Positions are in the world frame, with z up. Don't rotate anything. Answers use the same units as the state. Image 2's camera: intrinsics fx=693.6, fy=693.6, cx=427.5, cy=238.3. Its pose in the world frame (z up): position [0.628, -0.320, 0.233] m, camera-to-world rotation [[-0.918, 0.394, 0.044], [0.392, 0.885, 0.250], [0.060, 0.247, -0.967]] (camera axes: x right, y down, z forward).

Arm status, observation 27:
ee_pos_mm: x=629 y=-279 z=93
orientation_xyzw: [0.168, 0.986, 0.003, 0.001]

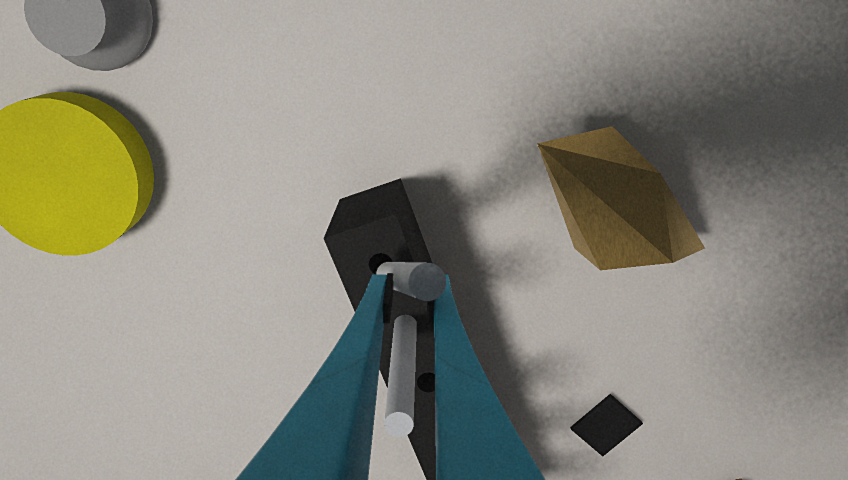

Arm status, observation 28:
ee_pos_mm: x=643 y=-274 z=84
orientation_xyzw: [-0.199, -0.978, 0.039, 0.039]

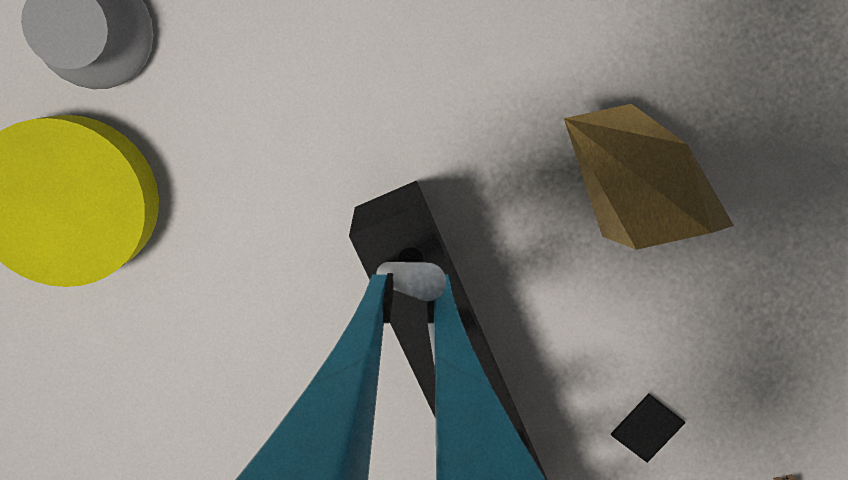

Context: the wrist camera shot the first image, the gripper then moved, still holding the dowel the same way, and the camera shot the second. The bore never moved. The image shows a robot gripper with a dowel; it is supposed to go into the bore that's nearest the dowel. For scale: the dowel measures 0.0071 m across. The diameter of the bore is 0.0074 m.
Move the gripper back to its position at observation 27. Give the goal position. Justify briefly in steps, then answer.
Now at x=643 y=-274 z=84
Move by x=-14 y=-5 z=9
x: 643 - 14 = 629
y: -274 - 5 = -279
z: 84 + 9 = 93
Answer: x=629 y=-279 z=93
